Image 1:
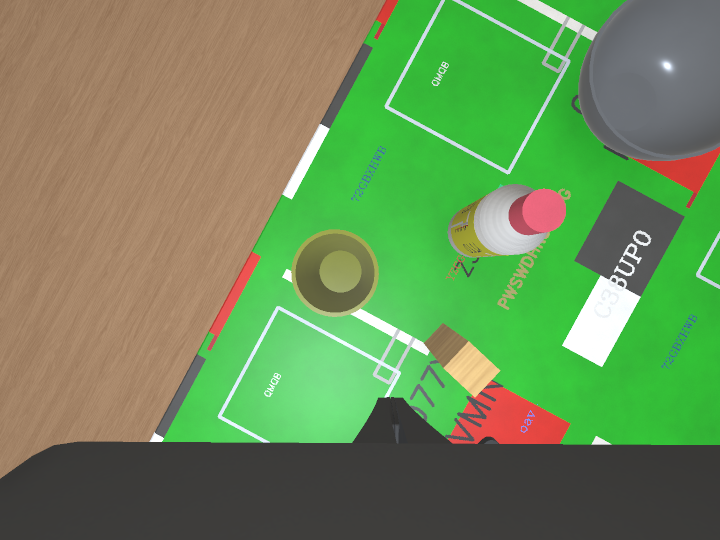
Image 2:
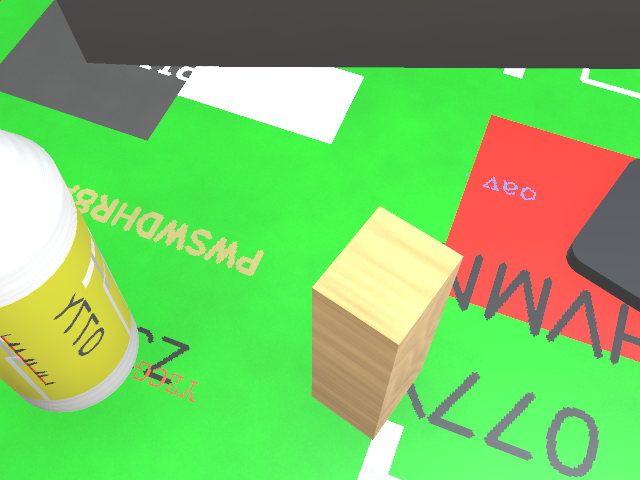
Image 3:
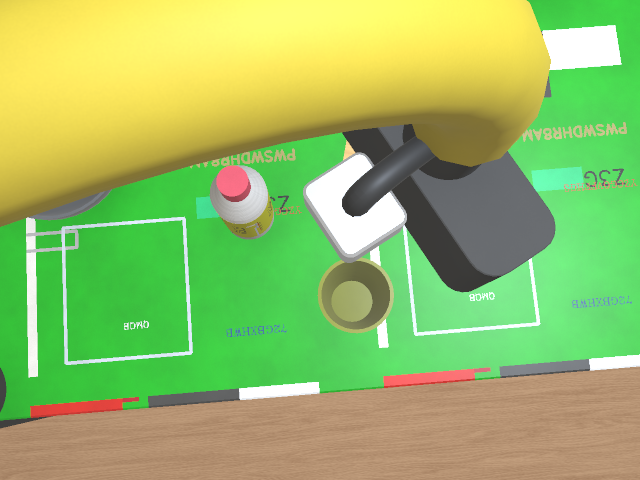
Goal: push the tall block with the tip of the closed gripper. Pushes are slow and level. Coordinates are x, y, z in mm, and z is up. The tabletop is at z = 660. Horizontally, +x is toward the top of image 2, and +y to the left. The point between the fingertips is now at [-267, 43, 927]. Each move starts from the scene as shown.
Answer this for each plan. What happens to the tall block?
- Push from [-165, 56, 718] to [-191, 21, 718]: It starts to tip over.
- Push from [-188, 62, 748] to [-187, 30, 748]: It starts to tip over.
